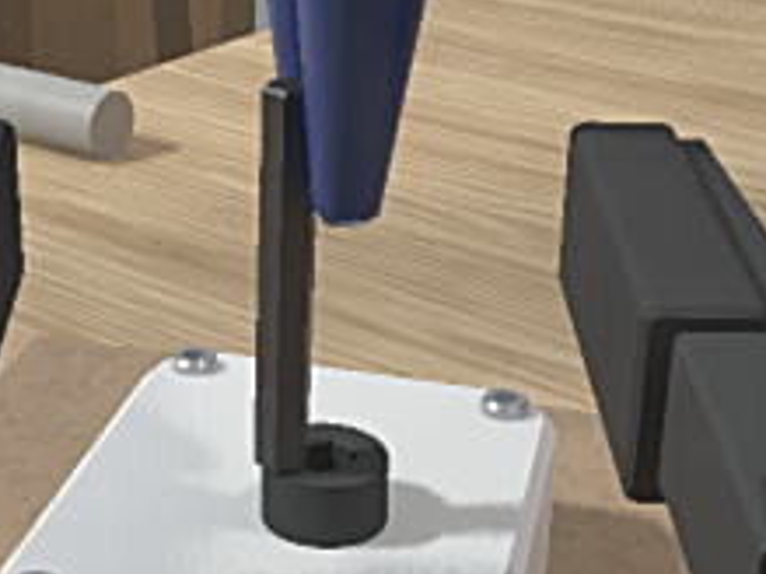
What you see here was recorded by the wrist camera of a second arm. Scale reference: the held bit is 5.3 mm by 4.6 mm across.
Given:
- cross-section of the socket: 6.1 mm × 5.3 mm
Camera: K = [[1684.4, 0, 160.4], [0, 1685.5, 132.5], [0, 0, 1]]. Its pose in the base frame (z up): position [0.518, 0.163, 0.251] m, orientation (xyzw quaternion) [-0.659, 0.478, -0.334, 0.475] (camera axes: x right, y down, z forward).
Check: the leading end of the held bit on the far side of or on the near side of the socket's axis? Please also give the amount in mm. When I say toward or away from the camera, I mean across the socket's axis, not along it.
Near side, 2.0 mm
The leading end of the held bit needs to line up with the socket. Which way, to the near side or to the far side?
Far side
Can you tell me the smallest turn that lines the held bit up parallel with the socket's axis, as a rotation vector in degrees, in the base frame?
[0, -2, 0]
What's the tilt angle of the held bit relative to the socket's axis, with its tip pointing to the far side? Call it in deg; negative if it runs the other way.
-1
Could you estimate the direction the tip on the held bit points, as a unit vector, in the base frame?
[-0.03, 0.01, -1.00]
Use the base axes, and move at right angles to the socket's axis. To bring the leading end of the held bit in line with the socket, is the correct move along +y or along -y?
-y
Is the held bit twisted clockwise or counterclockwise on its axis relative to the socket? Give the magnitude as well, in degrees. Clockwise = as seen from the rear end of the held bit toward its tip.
Unclear from this view: somewhere between 16° clockwise and 13° counterclockwise. A closer look or another angle would help.
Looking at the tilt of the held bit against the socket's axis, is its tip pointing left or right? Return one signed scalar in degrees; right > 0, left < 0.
-1
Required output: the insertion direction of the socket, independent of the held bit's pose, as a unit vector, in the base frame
[0.00, 0.00, -1.00]
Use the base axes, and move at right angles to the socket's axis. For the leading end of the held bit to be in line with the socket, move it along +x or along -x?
+x
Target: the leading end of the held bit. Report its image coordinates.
x=280, y=461
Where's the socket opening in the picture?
x=325, y=453
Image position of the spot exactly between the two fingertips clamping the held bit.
x=331, y=197
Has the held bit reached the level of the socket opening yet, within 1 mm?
Yes
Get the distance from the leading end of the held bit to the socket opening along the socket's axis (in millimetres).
0.2 mm
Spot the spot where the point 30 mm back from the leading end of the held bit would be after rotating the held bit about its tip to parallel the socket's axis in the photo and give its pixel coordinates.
x=284, y=151
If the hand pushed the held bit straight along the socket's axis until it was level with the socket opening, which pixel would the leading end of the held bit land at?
x=280, y=463
